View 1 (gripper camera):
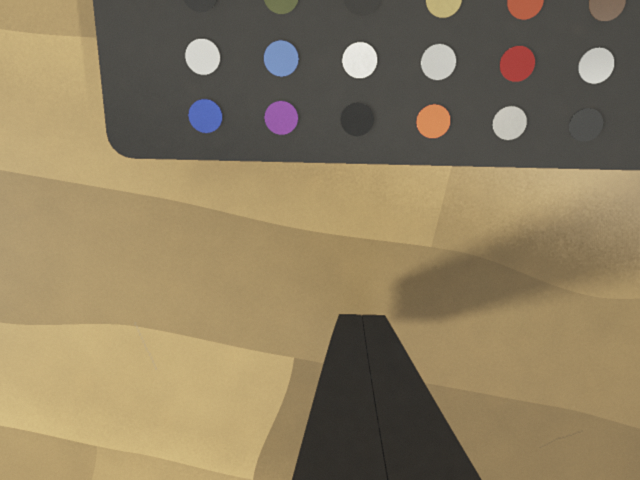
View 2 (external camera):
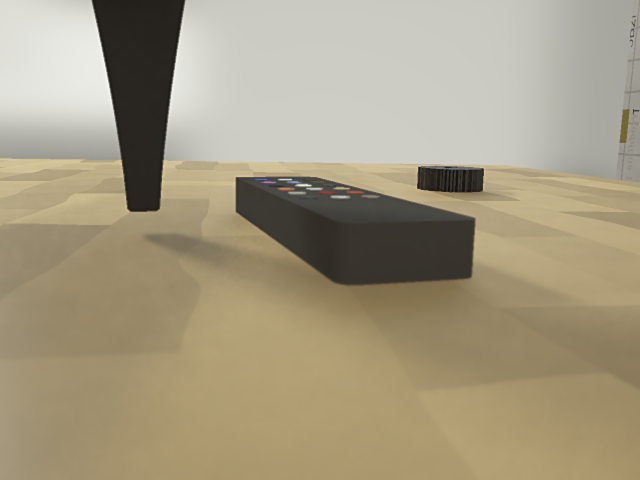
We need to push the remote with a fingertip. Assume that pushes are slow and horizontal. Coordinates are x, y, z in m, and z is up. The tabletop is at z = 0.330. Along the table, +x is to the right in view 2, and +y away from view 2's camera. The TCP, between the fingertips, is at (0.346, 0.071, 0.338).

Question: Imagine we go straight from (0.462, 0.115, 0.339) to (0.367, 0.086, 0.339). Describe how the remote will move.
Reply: It slides, and turns counterclockwise by about 45° (seen from above).
